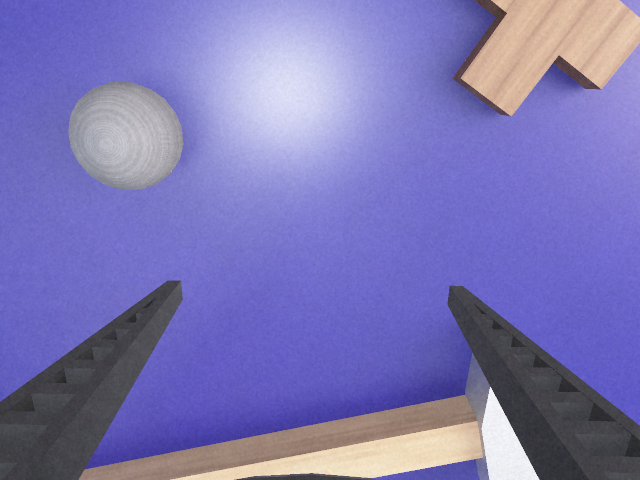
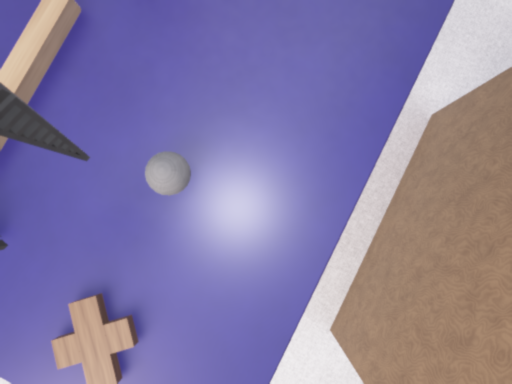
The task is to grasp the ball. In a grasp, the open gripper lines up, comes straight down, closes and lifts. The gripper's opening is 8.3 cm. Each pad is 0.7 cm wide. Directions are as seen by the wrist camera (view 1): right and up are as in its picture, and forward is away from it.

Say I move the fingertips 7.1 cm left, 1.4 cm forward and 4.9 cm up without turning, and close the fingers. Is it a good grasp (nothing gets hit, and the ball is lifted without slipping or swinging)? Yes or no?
No
